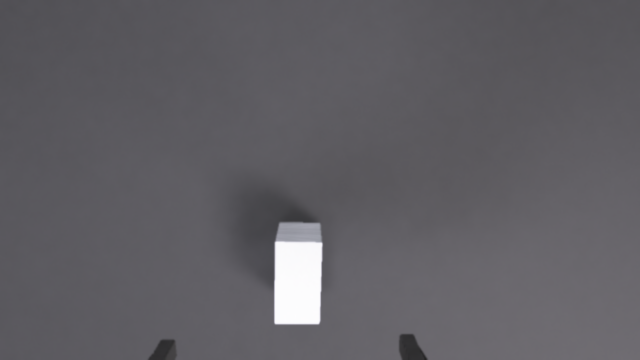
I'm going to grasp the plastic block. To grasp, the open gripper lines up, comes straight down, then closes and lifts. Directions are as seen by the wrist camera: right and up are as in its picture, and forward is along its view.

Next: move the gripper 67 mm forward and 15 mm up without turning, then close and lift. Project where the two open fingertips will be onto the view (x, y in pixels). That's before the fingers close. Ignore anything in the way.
[217, 274] and [376, 271]

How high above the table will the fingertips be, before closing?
17 mm

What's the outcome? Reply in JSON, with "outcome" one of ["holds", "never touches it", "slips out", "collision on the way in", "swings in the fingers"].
{"outcome": "holds"}
